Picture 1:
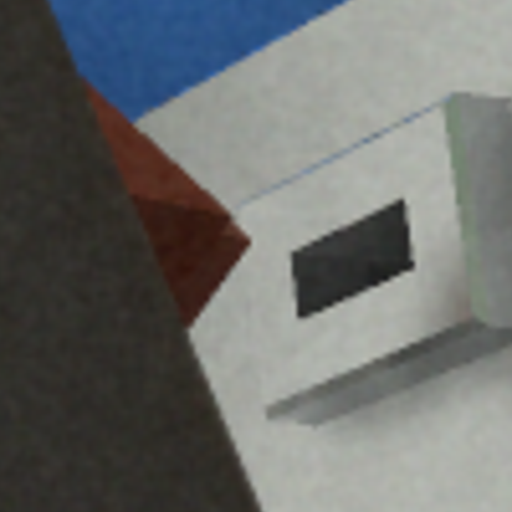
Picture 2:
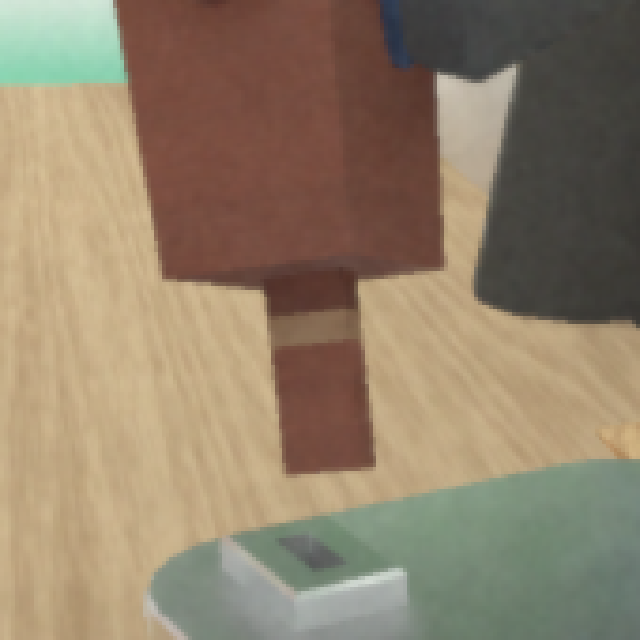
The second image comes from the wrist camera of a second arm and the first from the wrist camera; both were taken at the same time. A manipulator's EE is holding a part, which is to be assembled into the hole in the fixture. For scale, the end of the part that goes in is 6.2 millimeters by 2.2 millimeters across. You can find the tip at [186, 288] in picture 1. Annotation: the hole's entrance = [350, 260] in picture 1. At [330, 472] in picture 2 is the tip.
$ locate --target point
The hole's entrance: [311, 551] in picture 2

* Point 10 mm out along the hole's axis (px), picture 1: [129, 237]
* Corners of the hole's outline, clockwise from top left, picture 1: [289, 252], [404, 197], [414, 268], [298, 321]
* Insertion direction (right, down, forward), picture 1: [0.88, 0.07, 0.48]
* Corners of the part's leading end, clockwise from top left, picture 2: [284, 476], [362, 469], [377, 468], [300, 475]
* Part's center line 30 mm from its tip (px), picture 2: [282, 31]
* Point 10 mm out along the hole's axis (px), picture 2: [303, 420]
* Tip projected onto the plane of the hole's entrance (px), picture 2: [335, 556]
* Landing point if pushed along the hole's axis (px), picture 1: [326, 302]
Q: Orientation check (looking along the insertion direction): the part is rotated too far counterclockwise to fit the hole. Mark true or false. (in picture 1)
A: True
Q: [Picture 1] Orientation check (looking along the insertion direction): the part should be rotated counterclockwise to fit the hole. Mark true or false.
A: False
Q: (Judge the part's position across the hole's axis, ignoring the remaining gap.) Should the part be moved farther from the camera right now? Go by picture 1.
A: No
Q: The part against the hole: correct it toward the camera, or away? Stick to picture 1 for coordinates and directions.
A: toward the camera
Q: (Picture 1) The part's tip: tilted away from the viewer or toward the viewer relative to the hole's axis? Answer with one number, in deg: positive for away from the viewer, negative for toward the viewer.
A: 22
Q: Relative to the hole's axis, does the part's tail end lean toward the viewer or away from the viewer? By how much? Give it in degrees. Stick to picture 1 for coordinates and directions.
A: Toward, 22°
